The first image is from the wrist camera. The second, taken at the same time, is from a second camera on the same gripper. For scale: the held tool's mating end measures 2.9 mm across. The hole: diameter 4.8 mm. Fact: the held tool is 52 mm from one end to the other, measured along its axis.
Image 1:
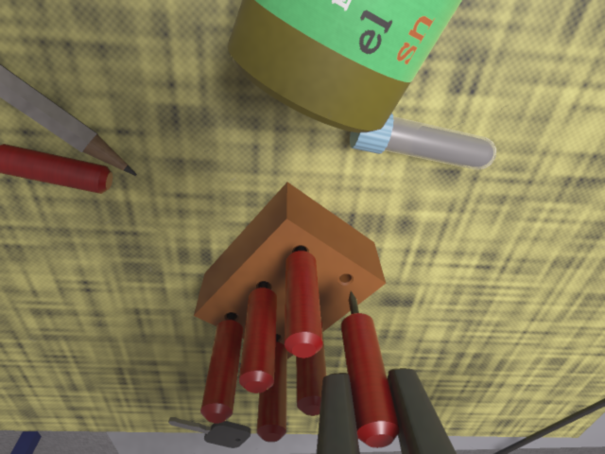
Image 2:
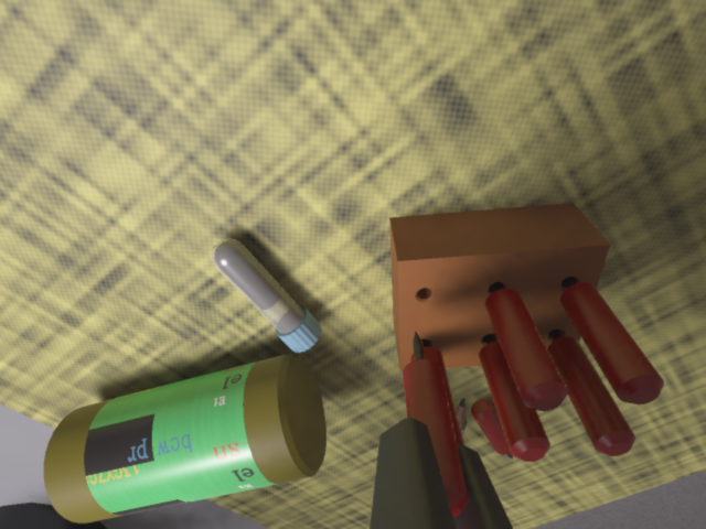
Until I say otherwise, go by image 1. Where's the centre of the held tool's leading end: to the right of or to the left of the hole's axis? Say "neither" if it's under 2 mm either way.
neither

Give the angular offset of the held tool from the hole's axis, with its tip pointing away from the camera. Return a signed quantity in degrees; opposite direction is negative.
1

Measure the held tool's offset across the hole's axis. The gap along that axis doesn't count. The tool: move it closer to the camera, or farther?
Farther

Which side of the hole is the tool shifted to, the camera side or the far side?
The camera side, 5.8 mm.

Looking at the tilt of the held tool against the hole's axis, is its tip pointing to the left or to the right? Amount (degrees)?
1 deg left
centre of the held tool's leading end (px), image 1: (350, 291)
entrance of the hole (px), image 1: (345, 279)
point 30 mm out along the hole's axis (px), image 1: (356, 344)
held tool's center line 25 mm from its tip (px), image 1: (362, 349)
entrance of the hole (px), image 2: (424, 295)
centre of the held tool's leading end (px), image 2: (415, 331)
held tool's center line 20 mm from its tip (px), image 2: (424, 386)
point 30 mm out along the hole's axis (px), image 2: (442, 369)
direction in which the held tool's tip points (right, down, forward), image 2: [0.00, -0.60, 0.80]
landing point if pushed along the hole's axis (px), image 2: (410, 305)
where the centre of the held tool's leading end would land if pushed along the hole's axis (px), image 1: (346, 268)

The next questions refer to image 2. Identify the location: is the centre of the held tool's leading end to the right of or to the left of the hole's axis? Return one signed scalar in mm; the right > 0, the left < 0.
-5.1

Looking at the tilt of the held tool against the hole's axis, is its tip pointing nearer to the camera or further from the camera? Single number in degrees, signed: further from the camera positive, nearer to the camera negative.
-1

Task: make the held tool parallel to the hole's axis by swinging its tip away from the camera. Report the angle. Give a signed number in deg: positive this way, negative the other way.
1
